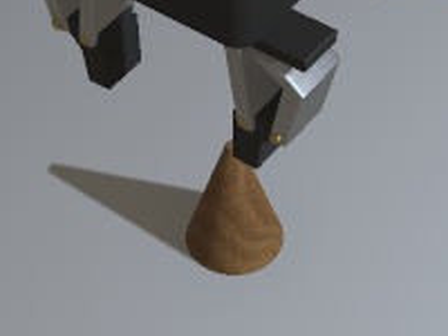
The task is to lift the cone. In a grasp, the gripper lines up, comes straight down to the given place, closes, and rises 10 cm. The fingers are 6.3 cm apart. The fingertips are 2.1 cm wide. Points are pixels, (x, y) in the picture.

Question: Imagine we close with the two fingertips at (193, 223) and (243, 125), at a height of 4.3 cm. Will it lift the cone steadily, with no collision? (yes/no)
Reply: yes
